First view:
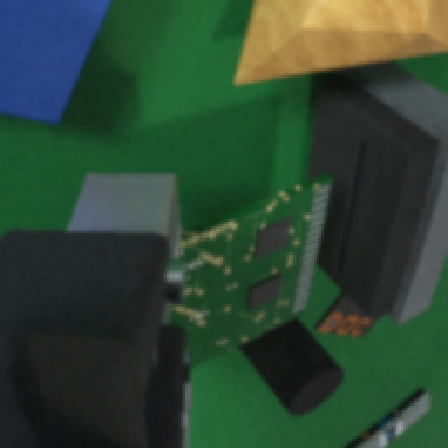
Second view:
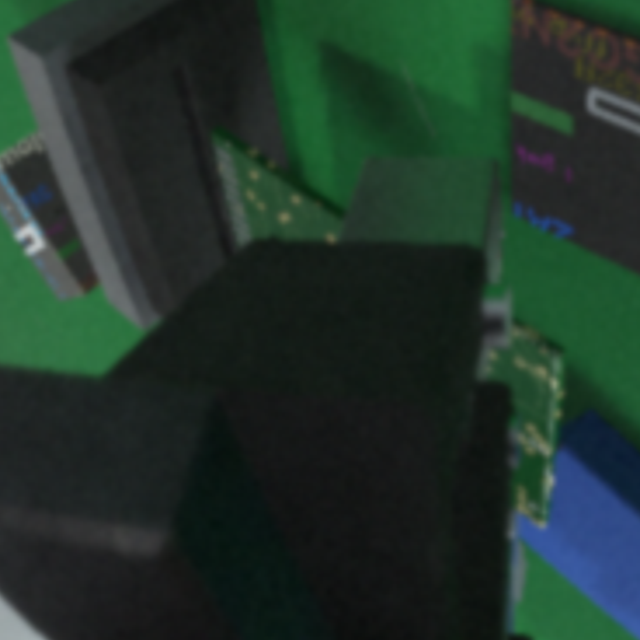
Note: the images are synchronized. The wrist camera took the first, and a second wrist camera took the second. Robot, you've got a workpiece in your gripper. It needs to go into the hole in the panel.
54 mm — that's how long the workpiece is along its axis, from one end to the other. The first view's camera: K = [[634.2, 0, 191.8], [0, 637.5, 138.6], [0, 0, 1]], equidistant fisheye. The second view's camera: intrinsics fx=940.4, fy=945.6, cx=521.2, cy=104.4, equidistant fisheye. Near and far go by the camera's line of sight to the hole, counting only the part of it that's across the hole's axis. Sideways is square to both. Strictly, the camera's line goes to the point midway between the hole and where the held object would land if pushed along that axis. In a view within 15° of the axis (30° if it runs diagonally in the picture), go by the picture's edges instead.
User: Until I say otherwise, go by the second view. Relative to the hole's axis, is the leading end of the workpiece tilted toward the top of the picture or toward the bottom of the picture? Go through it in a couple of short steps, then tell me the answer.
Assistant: Leading end at [239, 230]
50 mm back along its center line: [522, 431]
If it were straight, that would be at [538, 405]
The difference has a component of 30.4 px toward the bottom of the picture
At about 8.72 px/mm, that's 30.4 / 8.72 = 3.5 mm
Its rear end leans asin(3.5 / 50) = 4° that way, so its leading end points toward the top of the picture
Final answer: up
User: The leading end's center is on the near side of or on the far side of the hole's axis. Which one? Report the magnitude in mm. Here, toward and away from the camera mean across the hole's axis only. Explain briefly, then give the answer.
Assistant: The second view: leading end at [239, 230], hole at [206, 171]
The first view: leading end at [315, 248], hole at [349, 211]
Let g be the gap along the axis, d the offset away from the second view's camera, and s the offset downward in the second view
s ≈ 4.9 mm
In the second view it looks 8.1 mm out along the axis: 0.73 g + 0.68 d - 0.02 s = 8.1
In the first view it looks 9.2 mm out along the axis: 0.83 g - 0.18 d - 0.53 s = 9.2
Solving: g = 13.6 mm, d = -2.6 mm
Final answer: near side, 2.6 mm
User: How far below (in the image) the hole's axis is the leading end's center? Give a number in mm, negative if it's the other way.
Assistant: +4.9
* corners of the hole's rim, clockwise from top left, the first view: [359, 138], [365, 143], [340, 273], [335, 268]
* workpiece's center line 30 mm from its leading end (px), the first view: [189, 307]
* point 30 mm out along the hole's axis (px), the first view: [232, 261]
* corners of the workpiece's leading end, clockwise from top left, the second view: [209, 130], [219, 124], [265, 312], [257, 318]
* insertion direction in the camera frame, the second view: [-0.82, -0.33, 0.46]
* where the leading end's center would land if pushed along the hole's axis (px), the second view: [179, 192]
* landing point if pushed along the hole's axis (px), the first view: [366, 225]
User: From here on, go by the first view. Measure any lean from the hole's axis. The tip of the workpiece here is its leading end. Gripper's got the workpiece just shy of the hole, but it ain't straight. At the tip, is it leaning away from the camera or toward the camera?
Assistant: Away
